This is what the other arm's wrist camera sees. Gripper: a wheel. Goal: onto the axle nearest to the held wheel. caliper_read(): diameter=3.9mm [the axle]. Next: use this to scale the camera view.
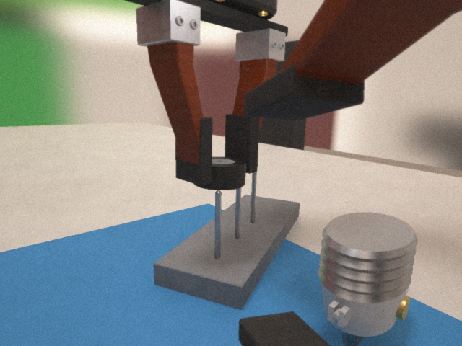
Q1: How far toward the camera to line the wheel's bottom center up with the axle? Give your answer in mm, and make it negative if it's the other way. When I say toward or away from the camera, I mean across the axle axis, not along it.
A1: -3.1

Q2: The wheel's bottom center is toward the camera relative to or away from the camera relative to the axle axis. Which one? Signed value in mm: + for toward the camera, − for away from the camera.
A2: 3.1

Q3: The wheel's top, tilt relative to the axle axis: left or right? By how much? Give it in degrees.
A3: right, 1 degree

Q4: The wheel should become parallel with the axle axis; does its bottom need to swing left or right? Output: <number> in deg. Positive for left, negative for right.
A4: -1
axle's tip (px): (218, 190)
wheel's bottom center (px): (219, 183)
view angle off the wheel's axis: 75 degrees
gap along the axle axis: 5.6 mm
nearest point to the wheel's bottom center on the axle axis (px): (218, 182)
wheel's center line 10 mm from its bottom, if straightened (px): (219, 167)
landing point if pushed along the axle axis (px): (218, 192)
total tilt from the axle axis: 1 degree
